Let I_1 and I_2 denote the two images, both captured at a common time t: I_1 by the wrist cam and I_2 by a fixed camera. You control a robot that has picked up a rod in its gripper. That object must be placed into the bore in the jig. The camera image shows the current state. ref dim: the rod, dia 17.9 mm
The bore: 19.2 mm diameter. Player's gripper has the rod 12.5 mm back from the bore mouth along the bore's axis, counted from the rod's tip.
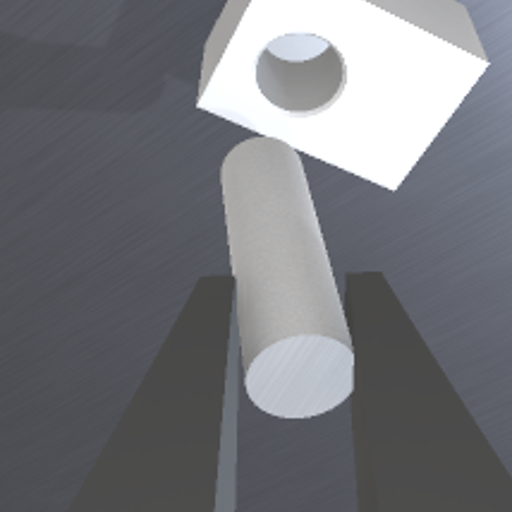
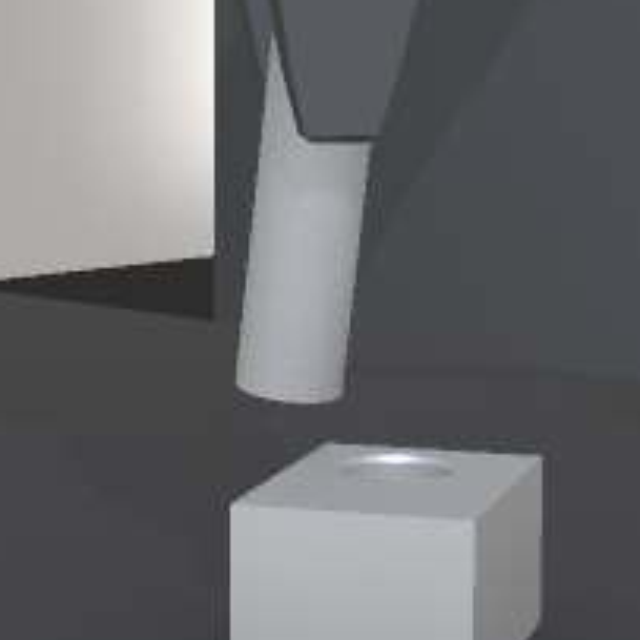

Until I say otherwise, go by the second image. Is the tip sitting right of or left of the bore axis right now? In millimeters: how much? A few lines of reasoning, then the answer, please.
Tip at (288, 387), bore at (396, 467)
Gap along the axis ≈ 12.5 mm
Pushed straight in, it lands at (288, 460)
Its miss has a component of 107.8 px left
Scale that way ≈ 5.96 px/mm
Offset = 107.8 / 5.96 = 18.1 mm
So: 18.1 mm left
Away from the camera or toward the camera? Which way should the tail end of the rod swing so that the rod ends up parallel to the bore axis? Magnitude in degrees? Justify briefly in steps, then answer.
If it were straight, the rod would be seen about 80° from end-on
It's seen about 75° from end-on
Its tail end leans 80 - 75 = 5° toward the camera, so its tip points away from the camera
So: 5° away
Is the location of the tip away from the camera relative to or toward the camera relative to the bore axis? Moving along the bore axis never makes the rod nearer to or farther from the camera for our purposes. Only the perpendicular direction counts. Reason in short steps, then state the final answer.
The second image: tip at (288, 387), bore at (396, 467)
The first image: tip at (261, 172), bore at (299, 76)
Let g be the gap along the axis, d the offset away from the second image's camera, and s the offset to the right in the second image
s ≈ -18.1 mm
In the second image it looks 13.1 mm out along the axis: 0.98 g + 0.2 d = 13.1
In the first image it looks -9.2 mm across the axis (right is positive): -0.97 d + 0.25 s = -9.2
Solving: g = 12.4 mm, d = 4.8 mm
So: Away
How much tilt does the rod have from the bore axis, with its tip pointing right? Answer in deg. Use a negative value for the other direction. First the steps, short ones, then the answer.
Tip at (288, 387)
30 mm back along its center line: (307, 213)
If it were straight, that would be at (289, 210)
The difference has a component of 18.9 px right
At about 6.02 px/mm, that's 18.9 / 6.02 = 3.1 mm
Its tail end leans asin(3.1 / 30) = 6° that way, so its tip points left
So: -6
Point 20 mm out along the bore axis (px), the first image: (301, 126)
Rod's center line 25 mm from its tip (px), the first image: (274, 238)
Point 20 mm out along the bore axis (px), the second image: (397, 348)
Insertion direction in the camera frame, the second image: [-0.01, 0.99, 0.12]
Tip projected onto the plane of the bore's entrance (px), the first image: (262, 141)
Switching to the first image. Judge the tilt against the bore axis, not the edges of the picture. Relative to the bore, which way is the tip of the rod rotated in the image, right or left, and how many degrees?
Left, 7 degrees
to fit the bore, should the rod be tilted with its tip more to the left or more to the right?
right
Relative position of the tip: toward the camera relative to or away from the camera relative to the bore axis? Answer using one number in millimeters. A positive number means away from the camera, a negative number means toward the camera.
+16.7
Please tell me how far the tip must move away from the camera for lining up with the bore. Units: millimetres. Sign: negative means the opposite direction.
-16.7
